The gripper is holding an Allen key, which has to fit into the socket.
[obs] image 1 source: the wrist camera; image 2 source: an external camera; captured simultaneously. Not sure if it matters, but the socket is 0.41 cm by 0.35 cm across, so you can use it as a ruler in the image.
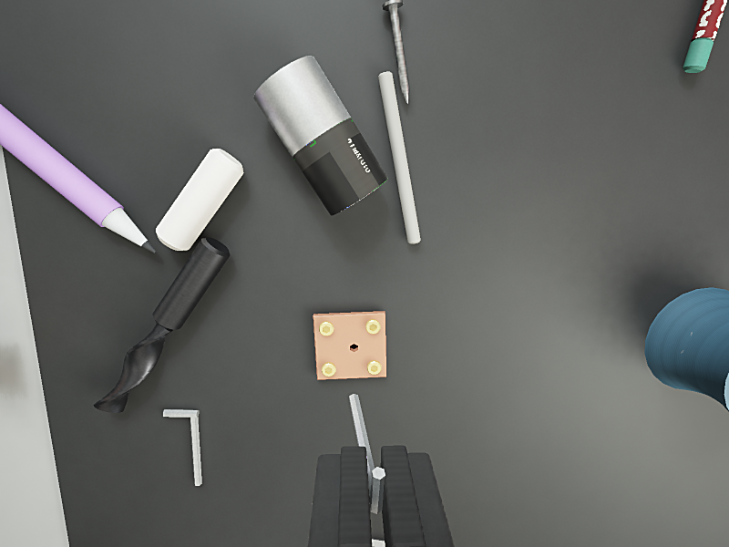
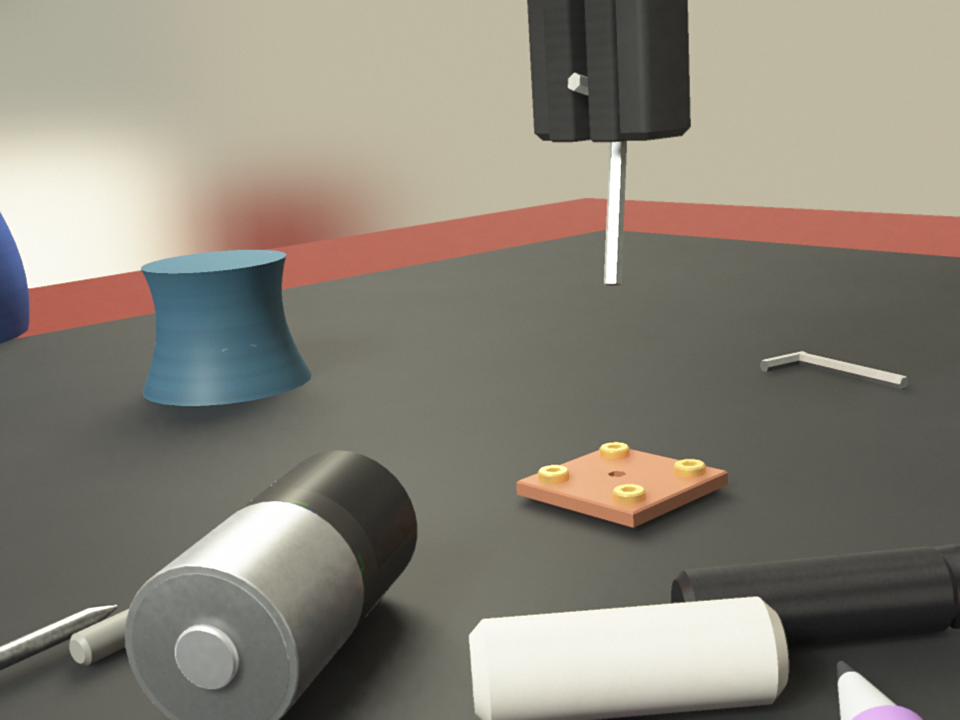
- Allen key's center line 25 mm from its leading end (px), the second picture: [617, 161]

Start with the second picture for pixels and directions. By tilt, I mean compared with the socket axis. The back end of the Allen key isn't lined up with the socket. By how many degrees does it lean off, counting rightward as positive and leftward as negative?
+5°

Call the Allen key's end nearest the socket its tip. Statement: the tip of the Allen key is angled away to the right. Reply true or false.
false
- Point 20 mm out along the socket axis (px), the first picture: [354, 369]

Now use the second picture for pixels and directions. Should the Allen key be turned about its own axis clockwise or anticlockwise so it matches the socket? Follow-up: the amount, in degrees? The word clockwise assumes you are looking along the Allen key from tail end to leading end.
Anticlockwise, 2 deg
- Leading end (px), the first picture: [353, 396]
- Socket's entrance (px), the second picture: [616, 473]

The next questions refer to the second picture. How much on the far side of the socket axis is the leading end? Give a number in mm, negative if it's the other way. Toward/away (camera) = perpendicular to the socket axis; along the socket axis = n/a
-0.2
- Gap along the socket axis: 39.7 mm
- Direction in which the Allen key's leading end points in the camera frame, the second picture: [-0.05, 1.00, -0.07]
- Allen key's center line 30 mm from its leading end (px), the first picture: [370, 476]
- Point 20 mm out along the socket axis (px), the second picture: [613, 380]
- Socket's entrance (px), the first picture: [354, 347]
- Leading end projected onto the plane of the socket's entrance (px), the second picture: [620, 474]
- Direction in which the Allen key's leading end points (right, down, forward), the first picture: [-0.17, -0.50, 0.85]
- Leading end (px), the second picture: [612, 285]
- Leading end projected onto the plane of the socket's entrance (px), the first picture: [352, 348]

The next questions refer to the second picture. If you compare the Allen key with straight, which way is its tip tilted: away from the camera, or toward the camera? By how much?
Toward the camera, 18 degrees

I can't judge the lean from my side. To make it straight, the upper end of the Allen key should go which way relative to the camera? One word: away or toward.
toward

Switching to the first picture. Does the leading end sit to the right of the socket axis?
No

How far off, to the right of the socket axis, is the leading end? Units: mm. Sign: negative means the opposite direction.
-0.6
